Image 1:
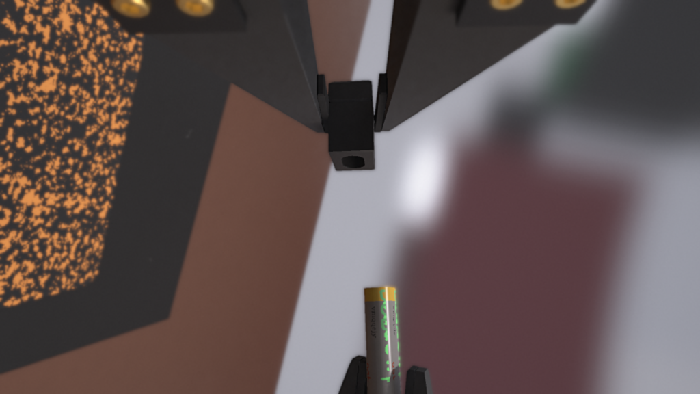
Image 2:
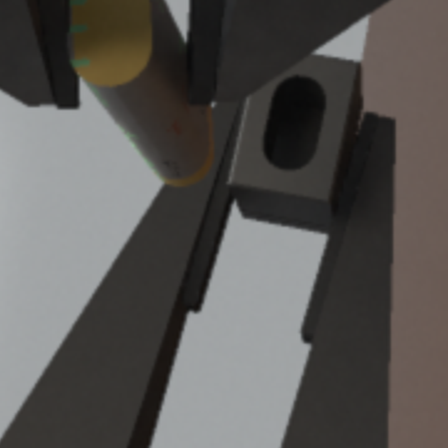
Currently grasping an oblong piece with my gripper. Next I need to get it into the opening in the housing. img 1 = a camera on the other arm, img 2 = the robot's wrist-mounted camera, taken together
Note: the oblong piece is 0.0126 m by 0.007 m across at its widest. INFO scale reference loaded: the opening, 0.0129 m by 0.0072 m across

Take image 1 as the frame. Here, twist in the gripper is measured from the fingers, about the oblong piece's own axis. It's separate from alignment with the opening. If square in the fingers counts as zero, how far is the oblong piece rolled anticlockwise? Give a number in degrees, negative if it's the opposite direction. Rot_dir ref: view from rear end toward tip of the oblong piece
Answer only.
2
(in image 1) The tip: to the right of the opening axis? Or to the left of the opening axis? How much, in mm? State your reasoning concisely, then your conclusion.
Tip at (379, 287), opening at (353, 162)
Gap along the axis ≈ 39.7 mm
Pushed straight in, it lands at (376, 148)
Its miss has a component of 23.1 px to the right
Scale that way ≈ 3.28 px/mm
Offset = 23.1 / 3.28 = 7.0 mm
So: Right, 7.0 mm
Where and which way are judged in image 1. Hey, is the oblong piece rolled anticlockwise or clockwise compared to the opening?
Anticlockwise
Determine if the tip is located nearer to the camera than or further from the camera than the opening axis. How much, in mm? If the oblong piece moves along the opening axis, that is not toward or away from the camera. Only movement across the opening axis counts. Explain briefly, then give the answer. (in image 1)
Image 1: tip at (379, 287), opening at (353, 162)
Image 2: tip at (179, 128), opening at (294, 122)
Let g be the gap along the axis, d the offset away from image 1's camera, and s the offset to the right in image 1
s ≈ 7.0 mm
In image 1 it looks 33.8 mm out along the axis: 0.95 g + 0.31 d - 0.01 s = 33.8
In image 2 it looks 2.1 mm out along the axis: 0.26 g + 0.87 d + 0.43 s = 2.1
Solving: g = 39.9 mm, d = -13.0 mm
So: Nearer, 13.0 mm
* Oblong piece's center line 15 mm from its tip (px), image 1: (382, 346)
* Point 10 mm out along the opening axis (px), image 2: (289, 102)
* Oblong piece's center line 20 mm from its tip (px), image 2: (148, 76)
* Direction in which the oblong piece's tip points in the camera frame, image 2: [0.16, 0.11, 0.98]
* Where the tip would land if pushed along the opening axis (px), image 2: (217, 203)
